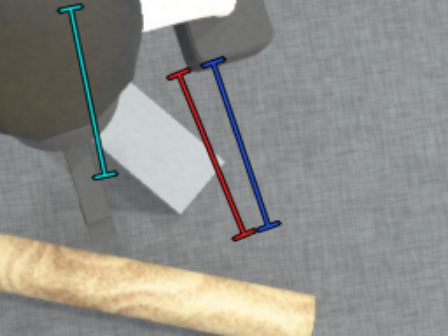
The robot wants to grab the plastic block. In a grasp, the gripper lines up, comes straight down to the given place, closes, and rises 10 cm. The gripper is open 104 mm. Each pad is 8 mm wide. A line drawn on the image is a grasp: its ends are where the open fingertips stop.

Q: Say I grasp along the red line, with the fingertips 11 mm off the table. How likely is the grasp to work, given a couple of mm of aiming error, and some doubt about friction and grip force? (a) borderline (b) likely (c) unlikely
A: c
